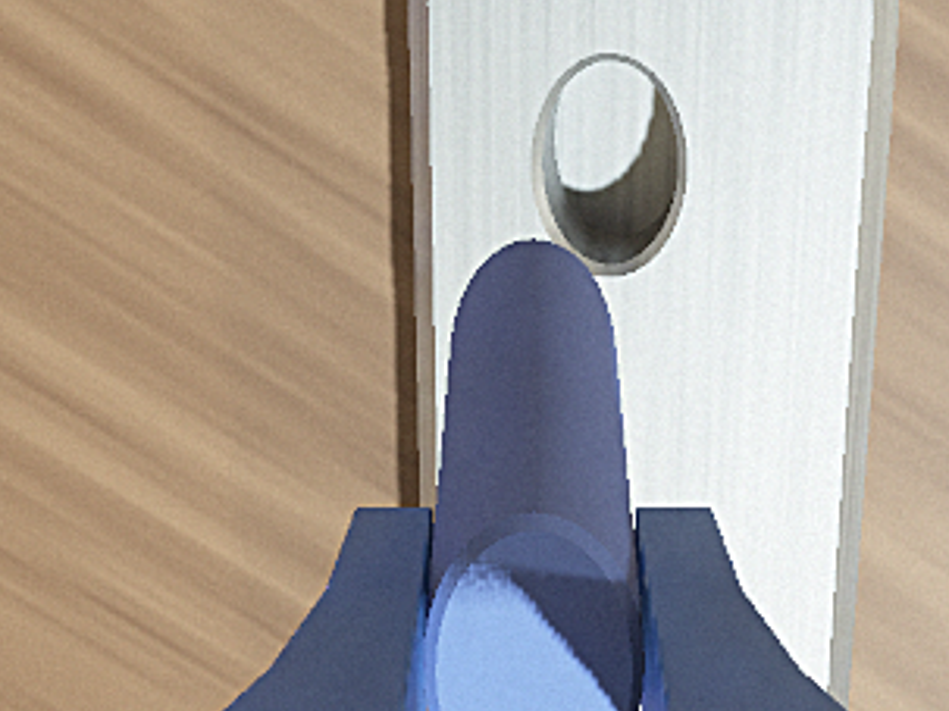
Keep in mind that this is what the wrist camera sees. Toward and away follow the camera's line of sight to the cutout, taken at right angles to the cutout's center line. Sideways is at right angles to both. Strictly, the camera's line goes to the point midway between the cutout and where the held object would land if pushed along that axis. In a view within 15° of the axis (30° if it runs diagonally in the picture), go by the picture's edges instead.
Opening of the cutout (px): [608, 167]
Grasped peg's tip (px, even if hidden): [532, 359]
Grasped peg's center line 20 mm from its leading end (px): [533, 526]
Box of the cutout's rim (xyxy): [541, 64, 677, 266]
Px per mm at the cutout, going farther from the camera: 15.1
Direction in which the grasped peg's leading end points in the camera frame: [0.00, -0.46, 0.89]
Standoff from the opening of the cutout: 35 mm
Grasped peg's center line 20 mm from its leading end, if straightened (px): [466, 523]
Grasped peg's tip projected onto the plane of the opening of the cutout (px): [610, 166]
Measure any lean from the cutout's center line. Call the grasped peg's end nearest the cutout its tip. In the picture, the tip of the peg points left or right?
left
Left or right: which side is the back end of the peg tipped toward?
Right
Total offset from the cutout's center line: 0 mm
